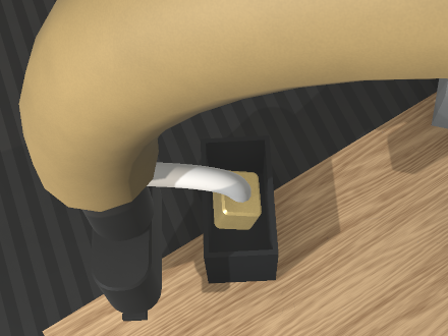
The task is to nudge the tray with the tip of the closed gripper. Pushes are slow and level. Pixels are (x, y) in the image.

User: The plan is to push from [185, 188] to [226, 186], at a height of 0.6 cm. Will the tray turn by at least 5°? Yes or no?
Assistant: Yes
